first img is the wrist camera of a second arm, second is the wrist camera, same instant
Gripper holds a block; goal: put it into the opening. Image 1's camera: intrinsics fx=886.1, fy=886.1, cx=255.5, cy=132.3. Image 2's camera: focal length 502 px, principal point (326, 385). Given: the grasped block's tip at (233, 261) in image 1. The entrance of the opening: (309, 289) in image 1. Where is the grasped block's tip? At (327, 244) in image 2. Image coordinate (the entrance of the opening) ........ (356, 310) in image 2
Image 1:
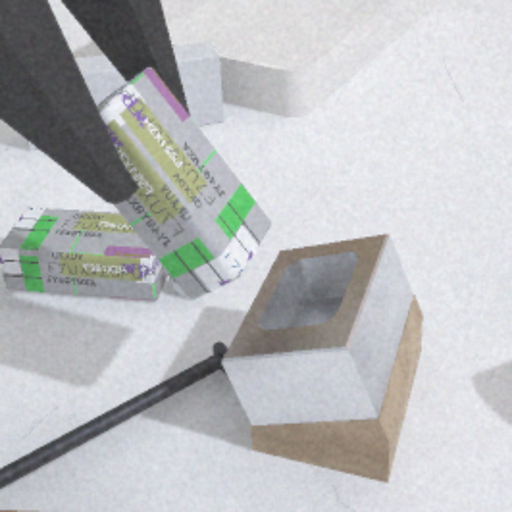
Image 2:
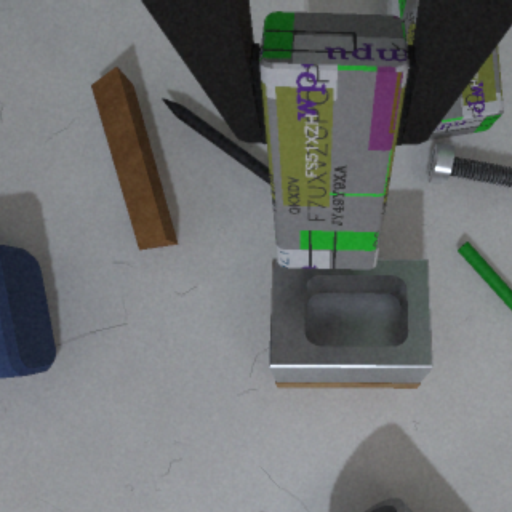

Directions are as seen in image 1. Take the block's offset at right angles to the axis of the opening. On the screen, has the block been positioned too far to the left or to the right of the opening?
It has been positioned too far to the left.

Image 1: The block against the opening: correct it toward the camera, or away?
away

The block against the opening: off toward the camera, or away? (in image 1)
toward the camera

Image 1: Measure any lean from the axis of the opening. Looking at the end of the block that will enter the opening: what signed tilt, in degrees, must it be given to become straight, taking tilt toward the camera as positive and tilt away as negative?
-10°

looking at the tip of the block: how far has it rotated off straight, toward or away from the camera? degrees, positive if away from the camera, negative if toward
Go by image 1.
-10°

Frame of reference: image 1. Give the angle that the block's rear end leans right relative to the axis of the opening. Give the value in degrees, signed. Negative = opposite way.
-13

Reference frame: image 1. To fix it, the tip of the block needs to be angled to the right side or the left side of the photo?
It needs to be angled to the left side.
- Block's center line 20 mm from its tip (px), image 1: (179, 193)
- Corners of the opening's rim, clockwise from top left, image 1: (288, 261), (362, 250), (333, 322), (253, 331)
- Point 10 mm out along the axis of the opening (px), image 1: (294, 254)
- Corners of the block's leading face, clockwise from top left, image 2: (282, 221), (372, 223), (374, 269), (279, 267)
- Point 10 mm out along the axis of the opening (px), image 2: (358, 296)
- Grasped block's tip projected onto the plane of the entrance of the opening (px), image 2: (327, 272)
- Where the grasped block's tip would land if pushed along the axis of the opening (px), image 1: (258, 315)
